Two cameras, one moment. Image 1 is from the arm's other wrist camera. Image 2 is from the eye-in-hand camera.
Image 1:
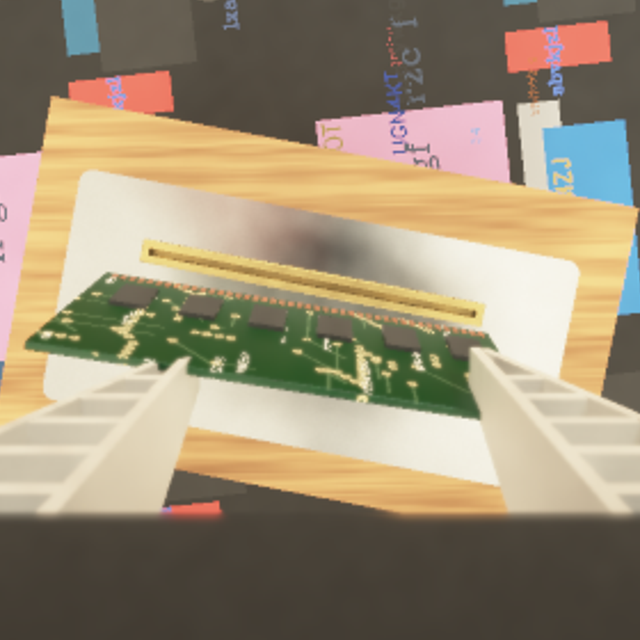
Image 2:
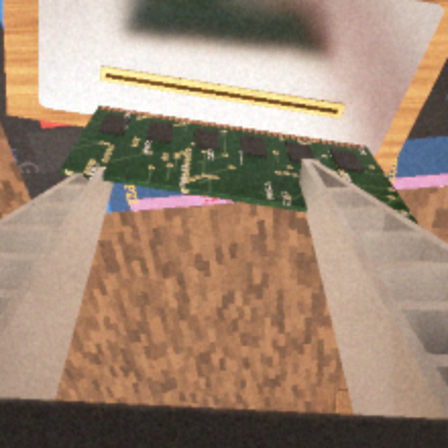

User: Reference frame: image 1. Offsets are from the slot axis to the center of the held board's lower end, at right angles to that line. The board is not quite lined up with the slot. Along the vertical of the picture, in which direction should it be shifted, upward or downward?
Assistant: Upward
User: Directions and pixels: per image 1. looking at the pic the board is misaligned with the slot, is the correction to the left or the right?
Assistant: to the right
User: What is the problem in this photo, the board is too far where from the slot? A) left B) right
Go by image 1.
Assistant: A
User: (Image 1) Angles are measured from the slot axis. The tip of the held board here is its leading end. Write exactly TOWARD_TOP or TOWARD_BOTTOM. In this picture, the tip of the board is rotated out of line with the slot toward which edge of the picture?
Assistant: TOWARD_TOP
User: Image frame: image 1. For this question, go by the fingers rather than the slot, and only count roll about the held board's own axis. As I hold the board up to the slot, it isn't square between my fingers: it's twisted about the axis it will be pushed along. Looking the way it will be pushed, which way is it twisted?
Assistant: Clockwise
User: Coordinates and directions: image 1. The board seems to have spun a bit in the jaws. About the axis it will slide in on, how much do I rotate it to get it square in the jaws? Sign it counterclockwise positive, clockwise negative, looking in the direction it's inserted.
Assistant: 9°
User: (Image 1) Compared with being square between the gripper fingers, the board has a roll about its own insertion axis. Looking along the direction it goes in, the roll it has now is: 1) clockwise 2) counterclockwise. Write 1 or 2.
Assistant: 1
